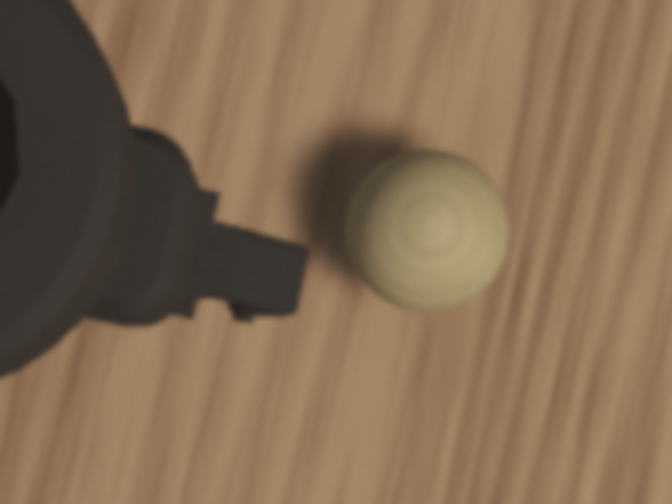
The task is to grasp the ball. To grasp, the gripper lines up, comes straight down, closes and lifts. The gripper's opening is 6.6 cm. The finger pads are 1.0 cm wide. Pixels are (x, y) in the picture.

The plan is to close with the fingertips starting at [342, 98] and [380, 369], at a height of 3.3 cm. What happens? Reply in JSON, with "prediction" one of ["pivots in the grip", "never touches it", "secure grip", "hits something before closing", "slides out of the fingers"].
{"prediction": "slides out of the fingers"}
